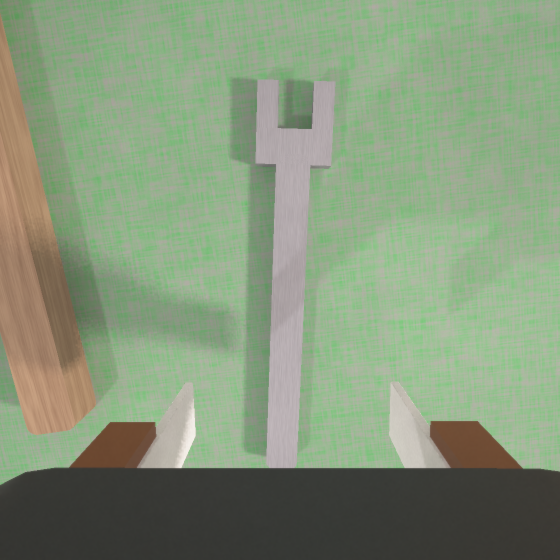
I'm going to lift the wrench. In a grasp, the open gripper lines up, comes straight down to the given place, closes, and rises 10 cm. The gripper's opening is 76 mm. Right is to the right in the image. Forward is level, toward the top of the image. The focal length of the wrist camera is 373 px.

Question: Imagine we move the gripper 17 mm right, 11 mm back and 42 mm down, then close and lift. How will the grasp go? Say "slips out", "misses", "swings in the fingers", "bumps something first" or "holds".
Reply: holds
